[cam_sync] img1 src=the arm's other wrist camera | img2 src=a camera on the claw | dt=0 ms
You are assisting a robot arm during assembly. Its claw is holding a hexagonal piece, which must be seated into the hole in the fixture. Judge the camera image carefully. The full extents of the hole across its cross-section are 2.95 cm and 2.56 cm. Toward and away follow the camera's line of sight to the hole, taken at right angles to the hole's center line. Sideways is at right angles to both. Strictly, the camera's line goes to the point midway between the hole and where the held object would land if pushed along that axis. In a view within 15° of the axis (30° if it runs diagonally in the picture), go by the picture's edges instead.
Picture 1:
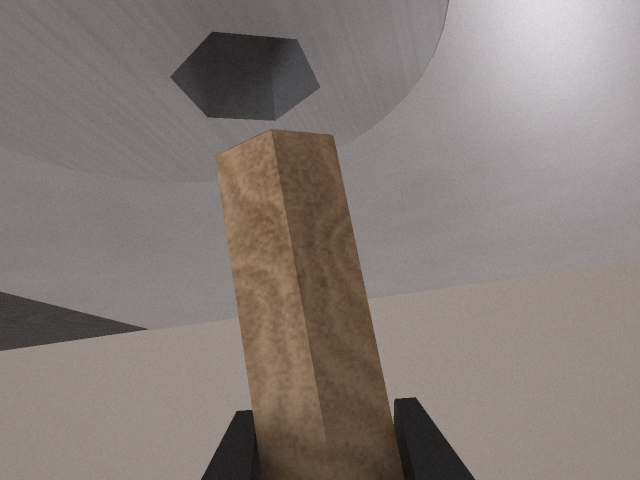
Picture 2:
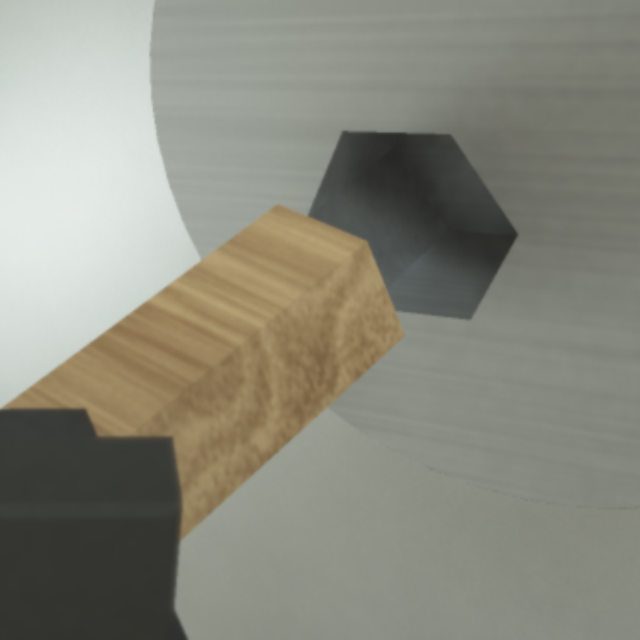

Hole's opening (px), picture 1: (248, 82)
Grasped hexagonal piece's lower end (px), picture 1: (276, 157)
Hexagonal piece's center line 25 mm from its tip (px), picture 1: (299, 281)
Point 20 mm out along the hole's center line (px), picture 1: (253, 173)
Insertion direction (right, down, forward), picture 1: [-0.10, -0.95, 0.31]
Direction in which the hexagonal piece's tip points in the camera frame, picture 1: [-0.18, -0.96, 0.22]
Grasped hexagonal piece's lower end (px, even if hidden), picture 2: (318, 292)
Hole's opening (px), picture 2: (406, 225)
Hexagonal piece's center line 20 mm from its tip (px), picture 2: (220, 374)
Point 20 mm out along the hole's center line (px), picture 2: (331, 294)
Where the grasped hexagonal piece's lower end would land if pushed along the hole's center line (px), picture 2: (373, 243)
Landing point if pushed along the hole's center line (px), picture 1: (271, 93)
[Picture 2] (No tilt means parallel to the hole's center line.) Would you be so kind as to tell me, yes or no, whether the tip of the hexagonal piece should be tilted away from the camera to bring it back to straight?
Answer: Yes
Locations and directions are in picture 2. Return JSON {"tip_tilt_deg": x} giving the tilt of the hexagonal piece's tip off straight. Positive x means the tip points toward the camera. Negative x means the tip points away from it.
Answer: {"tip_tilt_deg": 7}
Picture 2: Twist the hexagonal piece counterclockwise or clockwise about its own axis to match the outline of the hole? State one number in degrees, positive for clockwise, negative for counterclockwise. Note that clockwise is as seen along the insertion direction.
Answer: -16
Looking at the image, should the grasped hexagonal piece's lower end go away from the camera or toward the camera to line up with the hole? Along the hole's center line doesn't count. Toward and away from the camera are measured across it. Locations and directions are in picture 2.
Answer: Toward
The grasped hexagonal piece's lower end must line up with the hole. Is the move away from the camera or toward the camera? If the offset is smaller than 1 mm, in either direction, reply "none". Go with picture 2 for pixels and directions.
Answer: Toward
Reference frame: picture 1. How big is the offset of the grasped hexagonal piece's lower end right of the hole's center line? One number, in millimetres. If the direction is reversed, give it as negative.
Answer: 4.6
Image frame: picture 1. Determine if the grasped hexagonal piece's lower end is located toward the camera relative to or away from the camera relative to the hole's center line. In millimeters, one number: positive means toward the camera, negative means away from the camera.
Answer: -3.7
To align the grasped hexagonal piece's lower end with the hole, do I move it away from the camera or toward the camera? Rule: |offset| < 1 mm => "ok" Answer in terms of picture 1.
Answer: Toward
